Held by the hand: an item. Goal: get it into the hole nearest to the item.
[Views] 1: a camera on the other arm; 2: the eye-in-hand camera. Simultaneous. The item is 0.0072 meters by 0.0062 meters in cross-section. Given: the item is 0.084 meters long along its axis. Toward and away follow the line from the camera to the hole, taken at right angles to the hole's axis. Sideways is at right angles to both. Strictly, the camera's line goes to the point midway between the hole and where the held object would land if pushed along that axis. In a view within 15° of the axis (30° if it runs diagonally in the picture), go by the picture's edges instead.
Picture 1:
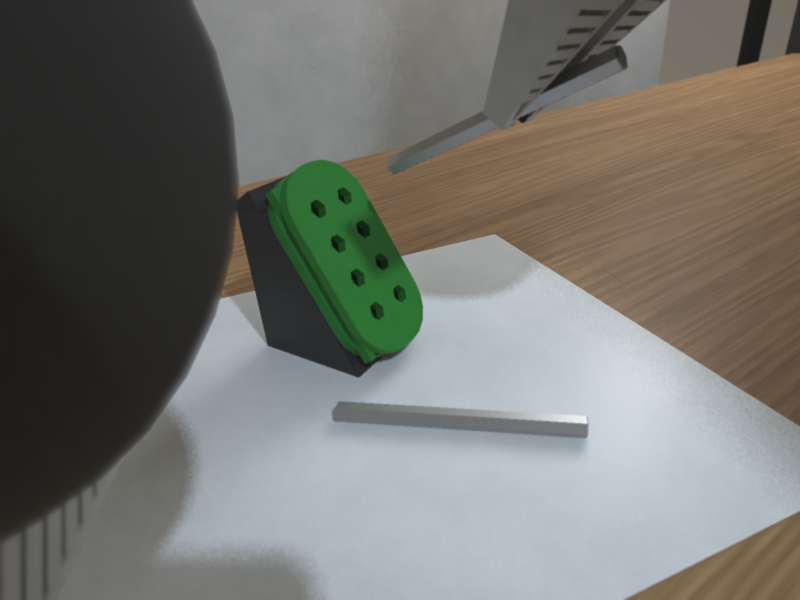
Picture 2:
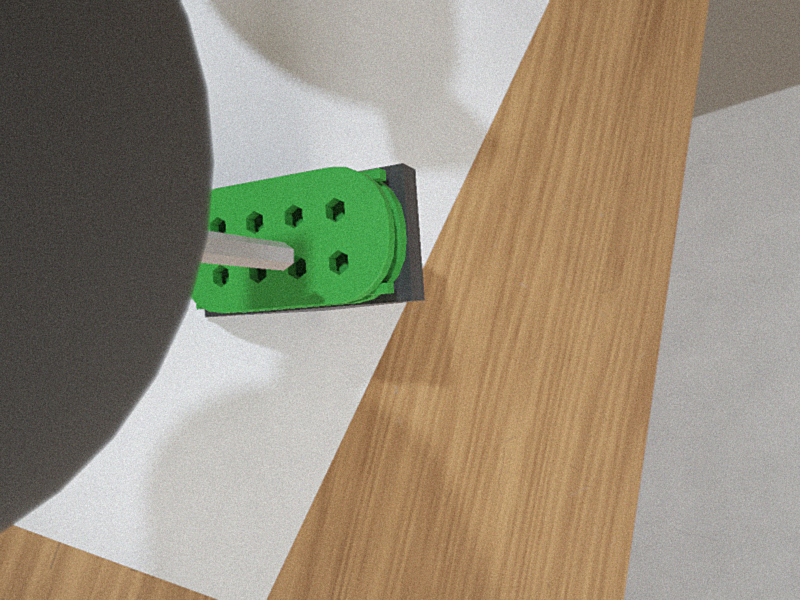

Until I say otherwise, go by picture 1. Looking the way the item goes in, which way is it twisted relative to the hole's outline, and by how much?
Clockwise, 4°
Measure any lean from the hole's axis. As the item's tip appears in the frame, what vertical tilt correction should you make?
Tip tilted down
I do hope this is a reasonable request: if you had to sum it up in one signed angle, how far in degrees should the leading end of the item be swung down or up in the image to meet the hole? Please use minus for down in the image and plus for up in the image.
-5°
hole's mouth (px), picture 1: x=344, y=195
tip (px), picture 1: x=392, y=165
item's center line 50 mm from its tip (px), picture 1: x=509, y=110
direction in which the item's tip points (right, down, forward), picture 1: [-0.71, 0.16, 0.68]
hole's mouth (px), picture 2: x=338, y=262
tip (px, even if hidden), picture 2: x=284, y=256
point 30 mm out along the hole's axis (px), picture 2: x=280, y=256
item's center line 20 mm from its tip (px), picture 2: x=228, y=249
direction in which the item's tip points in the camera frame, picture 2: [0.49, 0.02, 0.87]
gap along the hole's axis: 28 mm
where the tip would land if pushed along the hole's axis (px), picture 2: x=338, y=262
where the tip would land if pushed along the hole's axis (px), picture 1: x=344, y=196
